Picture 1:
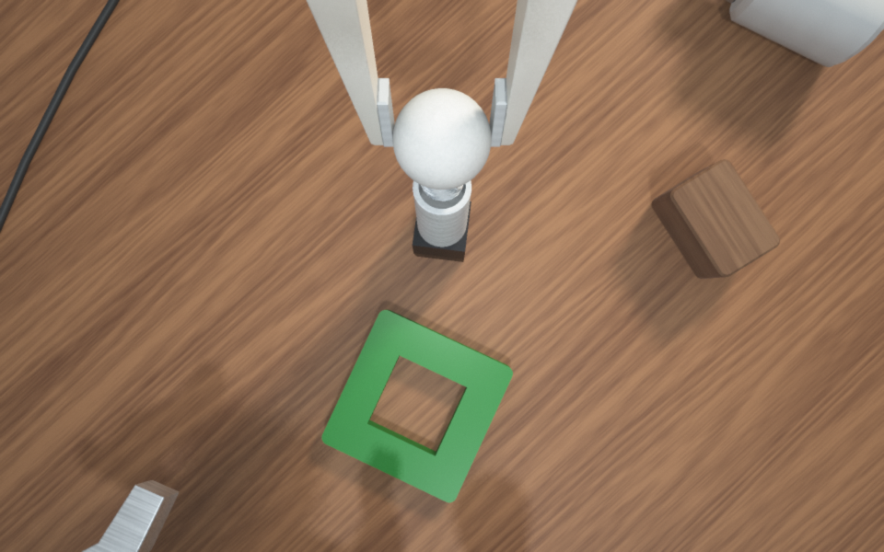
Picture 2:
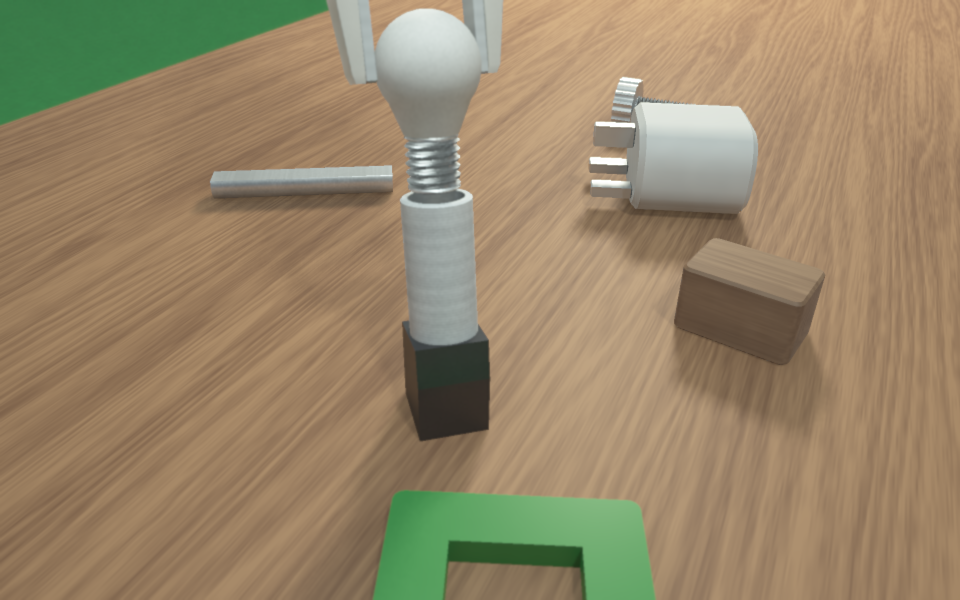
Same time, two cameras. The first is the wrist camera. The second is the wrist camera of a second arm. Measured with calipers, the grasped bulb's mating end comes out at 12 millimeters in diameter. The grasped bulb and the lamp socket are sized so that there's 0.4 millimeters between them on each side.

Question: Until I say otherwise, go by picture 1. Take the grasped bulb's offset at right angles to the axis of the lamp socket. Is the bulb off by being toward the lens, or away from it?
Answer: Away from the lens, 0.9 mm.
